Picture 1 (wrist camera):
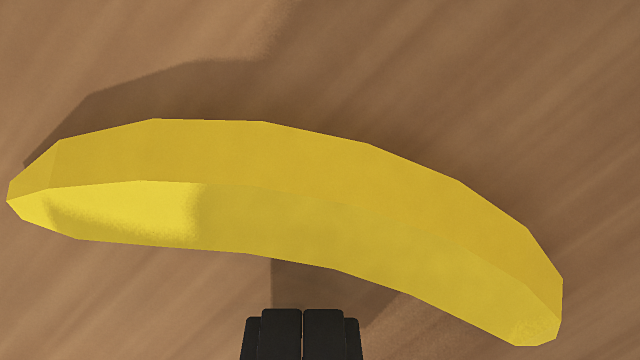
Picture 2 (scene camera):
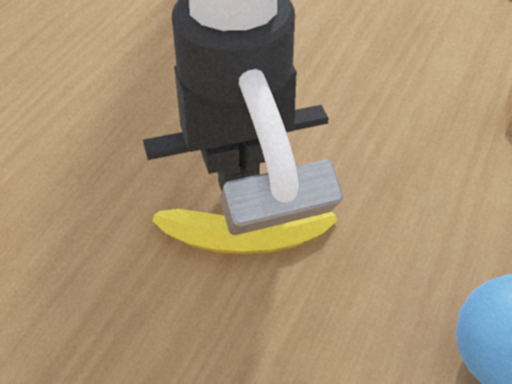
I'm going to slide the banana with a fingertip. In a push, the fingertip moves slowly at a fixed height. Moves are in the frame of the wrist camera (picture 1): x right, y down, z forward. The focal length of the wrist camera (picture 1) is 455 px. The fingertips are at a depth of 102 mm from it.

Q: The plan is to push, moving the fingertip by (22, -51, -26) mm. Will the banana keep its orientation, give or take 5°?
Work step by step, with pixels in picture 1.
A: The push goes from (301, 352) to (426, 107).
In picture 1, it goes mostly up.
The center of mass is at (333, 224).
The push's line passes right of the center of mass.
Pushing up, right of the center of mass, turns it counterclockwise.
Answer: No.
